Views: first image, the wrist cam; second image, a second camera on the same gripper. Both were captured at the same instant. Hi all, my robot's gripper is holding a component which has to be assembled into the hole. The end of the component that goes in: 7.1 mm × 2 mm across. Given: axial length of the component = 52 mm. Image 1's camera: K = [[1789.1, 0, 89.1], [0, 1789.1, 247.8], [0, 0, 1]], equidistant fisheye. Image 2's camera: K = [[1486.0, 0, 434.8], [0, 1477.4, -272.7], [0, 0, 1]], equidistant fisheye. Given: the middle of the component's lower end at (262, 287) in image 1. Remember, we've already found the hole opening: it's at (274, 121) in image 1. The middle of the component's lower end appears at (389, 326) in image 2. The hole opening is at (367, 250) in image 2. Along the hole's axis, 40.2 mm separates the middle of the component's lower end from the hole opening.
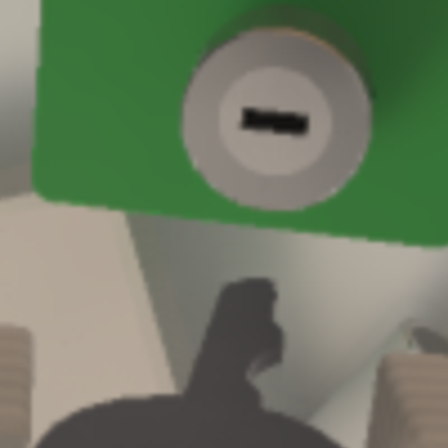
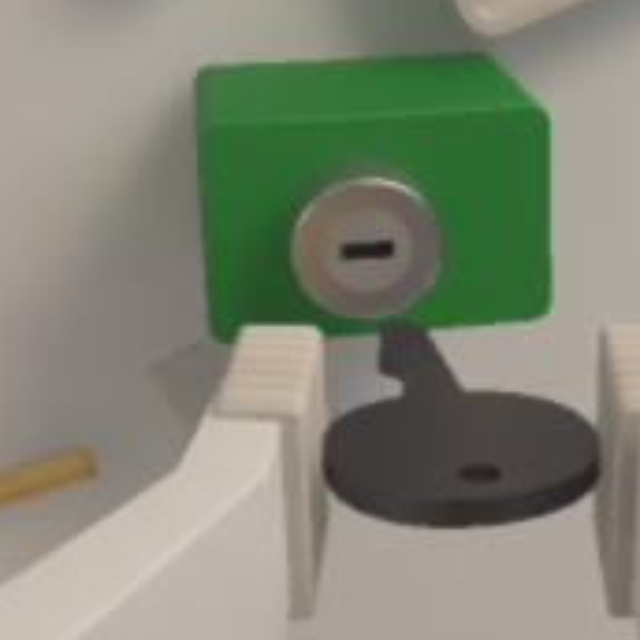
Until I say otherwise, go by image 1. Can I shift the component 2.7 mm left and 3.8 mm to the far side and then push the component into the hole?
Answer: No. That move goes the wrong way. Tilt the component's back end 2.0 degrees right and 2.9 degrees to the near side, pivoting on its leading end. Shift the component 2.7 mm left and 3.8 mm to the near side. Then guide it straight in.
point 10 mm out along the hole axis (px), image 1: (268, 148)
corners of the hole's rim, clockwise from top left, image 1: (242, 106), (309, 114), (307, 137), (240, 129)
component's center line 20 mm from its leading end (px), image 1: (232, 384)
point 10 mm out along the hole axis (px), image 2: (376, 273)
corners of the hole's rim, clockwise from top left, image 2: (340, 243), (394, 240), (394, 257), (341, 261)
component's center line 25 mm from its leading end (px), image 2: (431, 402)
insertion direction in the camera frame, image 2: [-0.17, 0.02, 0.99]
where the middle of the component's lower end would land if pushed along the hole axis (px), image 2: (351, 225)
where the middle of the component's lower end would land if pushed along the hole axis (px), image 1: (290, 157)
